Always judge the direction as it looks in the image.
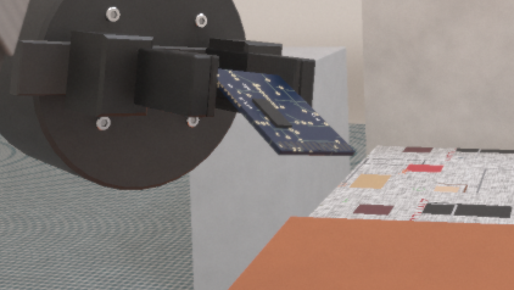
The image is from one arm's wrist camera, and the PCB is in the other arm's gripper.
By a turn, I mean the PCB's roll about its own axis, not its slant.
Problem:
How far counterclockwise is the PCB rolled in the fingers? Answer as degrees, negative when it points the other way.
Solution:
-5
